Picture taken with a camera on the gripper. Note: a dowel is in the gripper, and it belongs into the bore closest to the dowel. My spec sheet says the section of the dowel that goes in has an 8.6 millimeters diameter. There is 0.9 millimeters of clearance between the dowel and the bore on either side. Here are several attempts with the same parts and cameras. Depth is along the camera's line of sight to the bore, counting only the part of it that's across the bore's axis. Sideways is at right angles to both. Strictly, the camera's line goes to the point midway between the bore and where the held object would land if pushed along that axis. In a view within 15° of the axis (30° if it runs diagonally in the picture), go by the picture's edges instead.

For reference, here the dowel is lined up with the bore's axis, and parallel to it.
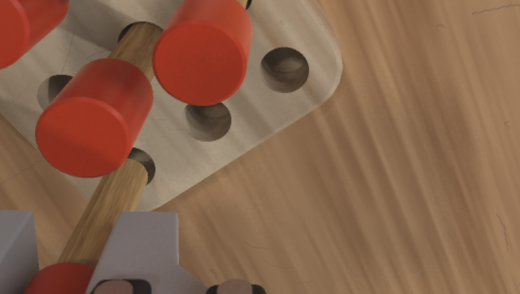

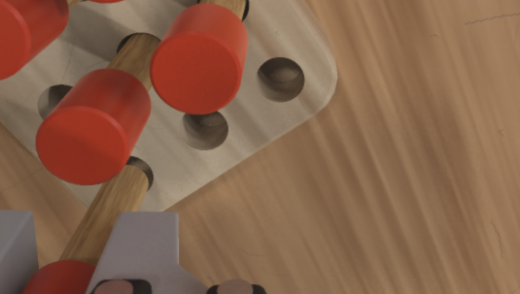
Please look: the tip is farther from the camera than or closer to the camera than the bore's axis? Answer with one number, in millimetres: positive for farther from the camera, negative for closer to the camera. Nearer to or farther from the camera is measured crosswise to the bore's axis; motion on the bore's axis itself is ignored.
-1
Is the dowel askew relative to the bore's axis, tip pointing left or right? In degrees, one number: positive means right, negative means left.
0.8
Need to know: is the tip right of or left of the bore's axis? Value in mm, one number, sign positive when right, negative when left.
0
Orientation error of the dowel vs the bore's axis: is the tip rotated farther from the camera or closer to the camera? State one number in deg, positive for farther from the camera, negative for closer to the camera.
1.7
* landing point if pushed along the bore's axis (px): x=132, y=172

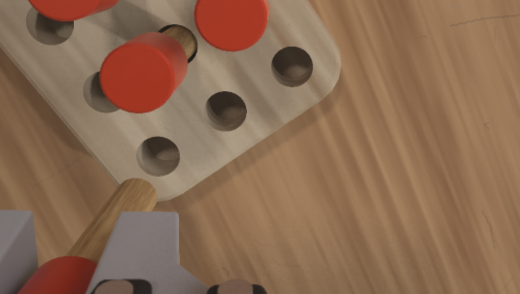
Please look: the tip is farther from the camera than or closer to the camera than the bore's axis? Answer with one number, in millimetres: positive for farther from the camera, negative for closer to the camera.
1
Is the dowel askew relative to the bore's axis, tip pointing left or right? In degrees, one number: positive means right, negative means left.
1.2
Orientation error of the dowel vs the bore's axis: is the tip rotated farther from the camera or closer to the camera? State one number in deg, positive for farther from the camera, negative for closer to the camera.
-2.9
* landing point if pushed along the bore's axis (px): x=157, y=161

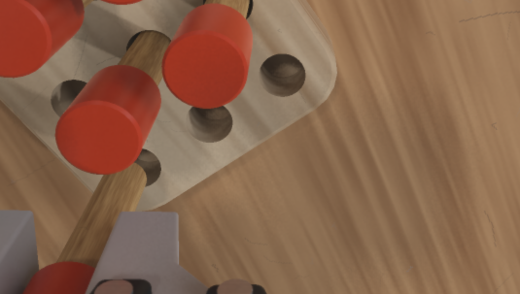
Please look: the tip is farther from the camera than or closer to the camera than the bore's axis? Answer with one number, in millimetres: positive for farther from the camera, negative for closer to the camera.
-3
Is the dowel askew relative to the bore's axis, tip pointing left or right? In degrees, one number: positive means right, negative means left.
0.0
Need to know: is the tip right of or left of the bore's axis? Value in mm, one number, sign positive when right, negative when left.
-1
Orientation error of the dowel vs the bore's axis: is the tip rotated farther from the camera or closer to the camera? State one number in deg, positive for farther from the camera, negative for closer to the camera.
0.6
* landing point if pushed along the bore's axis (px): x=137, y=153

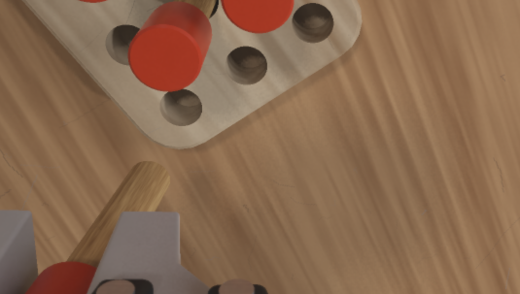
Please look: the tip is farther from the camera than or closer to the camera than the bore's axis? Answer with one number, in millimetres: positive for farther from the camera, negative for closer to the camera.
4
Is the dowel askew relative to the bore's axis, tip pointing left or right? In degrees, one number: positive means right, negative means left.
5.7
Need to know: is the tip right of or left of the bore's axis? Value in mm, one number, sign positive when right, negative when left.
-1
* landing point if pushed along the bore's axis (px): x=173, y=120

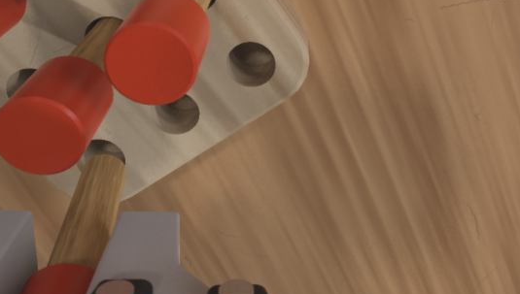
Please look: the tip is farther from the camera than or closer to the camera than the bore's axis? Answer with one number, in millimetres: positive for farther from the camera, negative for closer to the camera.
-2
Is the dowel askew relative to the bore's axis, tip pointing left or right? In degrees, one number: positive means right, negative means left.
-4.7
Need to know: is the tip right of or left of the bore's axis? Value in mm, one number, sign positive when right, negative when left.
2
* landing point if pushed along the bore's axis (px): x=113, y=155

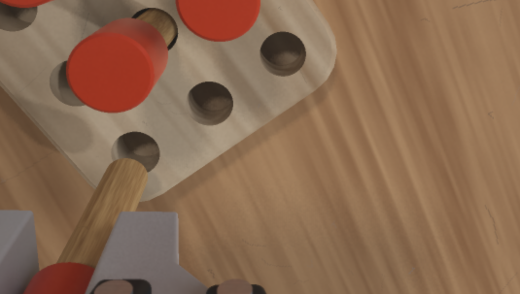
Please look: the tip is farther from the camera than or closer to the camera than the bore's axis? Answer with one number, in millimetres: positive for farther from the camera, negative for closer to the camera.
1
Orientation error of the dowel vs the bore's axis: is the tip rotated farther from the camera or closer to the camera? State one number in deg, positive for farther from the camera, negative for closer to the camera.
-8.1
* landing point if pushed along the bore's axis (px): x=135, y=159

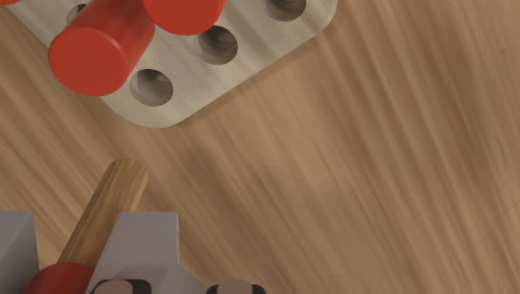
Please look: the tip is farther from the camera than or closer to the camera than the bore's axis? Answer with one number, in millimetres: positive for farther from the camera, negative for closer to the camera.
5
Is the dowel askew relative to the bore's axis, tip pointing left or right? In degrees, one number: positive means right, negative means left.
-0.9
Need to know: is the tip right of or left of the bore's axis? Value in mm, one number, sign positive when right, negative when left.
4
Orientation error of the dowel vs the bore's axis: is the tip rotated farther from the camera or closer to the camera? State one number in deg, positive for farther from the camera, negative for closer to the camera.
8.4
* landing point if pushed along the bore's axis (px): x=159, y=112
